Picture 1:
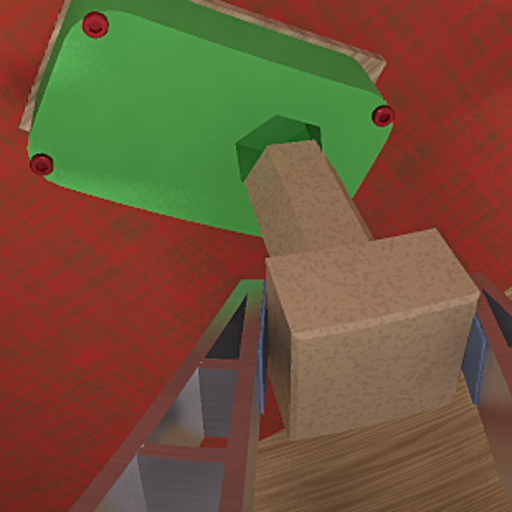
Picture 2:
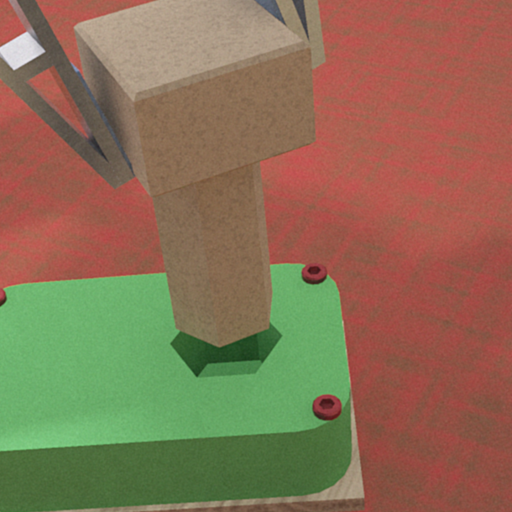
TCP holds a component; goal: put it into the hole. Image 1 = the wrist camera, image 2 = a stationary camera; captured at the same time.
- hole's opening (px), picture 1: (280, 154)
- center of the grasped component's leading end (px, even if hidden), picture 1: (289, 173)
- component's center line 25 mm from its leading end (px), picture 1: (315, 232)
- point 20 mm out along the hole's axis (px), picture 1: (298, 200)
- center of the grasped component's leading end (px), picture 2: (225, 314)
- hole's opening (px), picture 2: (226, 339)
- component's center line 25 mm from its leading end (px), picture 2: (213, 226)
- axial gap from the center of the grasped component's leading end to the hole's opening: 8 mm
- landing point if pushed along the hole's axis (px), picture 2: (228, 339)
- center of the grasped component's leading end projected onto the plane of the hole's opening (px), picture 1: (282, 155)
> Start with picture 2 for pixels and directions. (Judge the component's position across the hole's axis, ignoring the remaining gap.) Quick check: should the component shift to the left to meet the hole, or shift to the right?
It should shift to the left.
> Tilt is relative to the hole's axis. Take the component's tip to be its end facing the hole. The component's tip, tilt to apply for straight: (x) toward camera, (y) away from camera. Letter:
y
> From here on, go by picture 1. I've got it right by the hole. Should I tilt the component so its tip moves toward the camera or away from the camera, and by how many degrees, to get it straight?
Tip toward the camera, 2°
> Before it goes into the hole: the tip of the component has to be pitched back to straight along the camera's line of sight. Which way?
Toward the lens
